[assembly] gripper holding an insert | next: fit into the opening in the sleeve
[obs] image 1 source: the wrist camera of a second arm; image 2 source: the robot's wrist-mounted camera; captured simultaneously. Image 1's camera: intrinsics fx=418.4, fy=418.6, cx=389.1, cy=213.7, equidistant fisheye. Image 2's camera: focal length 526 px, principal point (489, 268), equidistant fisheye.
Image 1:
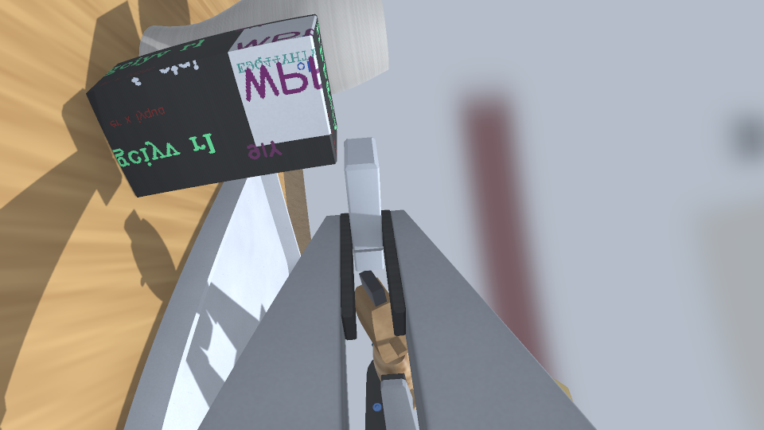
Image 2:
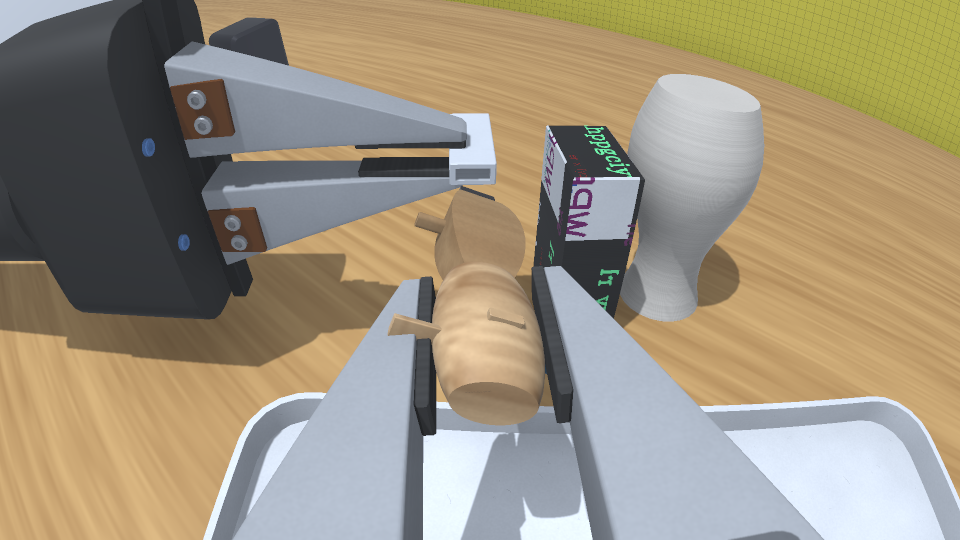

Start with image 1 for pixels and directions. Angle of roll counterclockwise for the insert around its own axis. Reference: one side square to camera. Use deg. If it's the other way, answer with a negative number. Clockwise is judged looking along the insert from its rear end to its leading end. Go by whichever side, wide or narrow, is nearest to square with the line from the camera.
-14

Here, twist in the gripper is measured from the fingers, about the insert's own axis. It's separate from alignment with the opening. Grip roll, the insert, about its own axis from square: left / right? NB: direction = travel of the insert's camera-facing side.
right

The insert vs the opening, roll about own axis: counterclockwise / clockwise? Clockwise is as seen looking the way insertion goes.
clockwise

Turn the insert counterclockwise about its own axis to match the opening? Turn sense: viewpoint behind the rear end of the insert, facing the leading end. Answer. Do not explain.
yes

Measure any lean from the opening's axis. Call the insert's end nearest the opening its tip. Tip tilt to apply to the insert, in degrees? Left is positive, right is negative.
-7°

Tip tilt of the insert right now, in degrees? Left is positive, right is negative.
+7°
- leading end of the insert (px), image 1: (370, 280)
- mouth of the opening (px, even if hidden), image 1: (368, 253)
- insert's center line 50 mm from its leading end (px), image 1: (394, 366)
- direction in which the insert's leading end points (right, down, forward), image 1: [-0.14, -0.76, -0.64]
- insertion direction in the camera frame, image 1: [-0.02, -0.77, -0.64]
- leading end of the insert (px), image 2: (474, 196)
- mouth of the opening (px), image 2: (472, 174)
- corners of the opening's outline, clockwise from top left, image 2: (455, 168), (490, 168), (490, 180), (455, 180)
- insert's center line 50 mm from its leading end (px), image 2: (487, 330)
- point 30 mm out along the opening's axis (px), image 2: (478, 245)
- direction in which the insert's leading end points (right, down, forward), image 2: [-0.07, -0.59, 0.81]
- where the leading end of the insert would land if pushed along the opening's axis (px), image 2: (473, 174)
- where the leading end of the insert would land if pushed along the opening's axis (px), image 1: (368, 253)
